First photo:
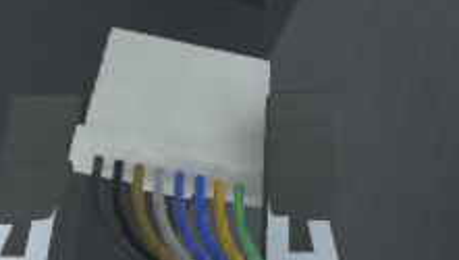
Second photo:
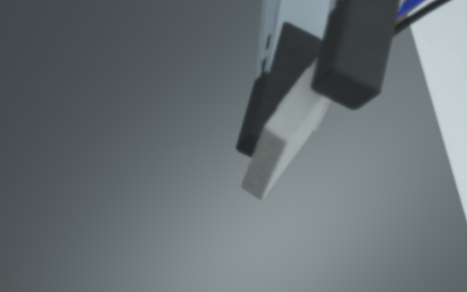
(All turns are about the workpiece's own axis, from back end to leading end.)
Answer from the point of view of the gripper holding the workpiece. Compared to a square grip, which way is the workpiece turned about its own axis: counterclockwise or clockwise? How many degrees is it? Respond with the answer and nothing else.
16° clockwise
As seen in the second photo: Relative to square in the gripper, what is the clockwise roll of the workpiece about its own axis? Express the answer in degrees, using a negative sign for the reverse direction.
-16
